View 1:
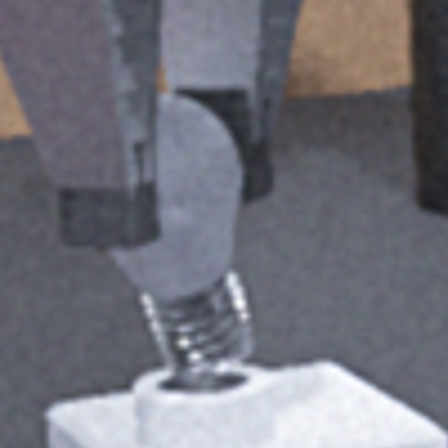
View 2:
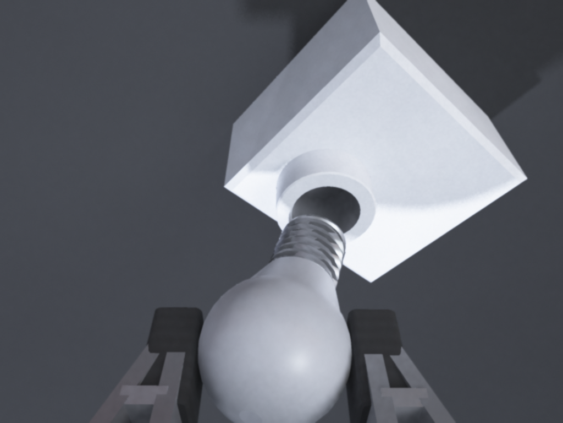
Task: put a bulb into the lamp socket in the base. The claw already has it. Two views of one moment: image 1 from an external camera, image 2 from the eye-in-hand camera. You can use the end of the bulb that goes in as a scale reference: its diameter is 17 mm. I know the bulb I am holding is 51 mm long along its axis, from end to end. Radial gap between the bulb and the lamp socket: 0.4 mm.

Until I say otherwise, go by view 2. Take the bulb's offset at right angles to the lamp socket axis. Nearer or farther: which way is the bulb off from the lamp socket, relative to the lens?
Farther

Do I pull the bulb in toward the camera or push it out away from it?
Pull it in toward the camera, 3.5 mm.

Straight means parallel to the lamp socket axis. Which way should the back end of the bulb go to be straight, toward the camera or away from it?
Away from the camera, by 6.8°.

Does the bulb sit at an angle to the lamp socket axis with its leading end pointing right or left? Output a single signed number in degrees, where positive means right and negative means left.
15.1

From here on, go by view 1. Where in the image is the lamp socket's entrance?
(203, 382)

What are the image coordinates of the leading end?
(210, 357)

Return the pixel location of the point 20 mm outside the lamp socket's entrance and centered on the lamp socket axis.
(195, 276)

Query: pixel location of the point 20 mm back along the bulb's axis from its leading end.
(180, 260)

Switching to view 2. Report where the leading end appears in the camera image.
(314, 240)

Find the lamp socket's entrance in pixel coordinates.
(326, 213)

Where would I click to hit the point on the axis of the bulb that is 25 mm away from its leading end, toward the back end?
(289, 311)

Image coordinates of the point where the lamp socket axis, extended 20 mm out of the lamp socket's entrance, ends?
(332, 271)

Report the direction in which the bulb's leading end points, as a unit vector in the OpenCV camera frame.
[0.27, -0.57, 0.78]

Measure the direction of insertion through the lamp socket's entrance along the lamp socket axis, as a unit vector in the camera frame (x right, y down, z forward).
[0.00, -0.66, 0.75]

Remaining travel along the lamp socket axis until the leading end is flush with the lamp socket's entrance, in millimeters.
5.8 mm

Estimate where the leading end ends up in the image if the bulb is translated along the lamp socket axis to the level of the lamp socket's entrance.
(313, 224)

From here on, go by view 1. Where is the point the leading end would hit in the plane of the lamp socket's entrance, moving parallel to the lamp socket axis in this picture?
(213, 388)
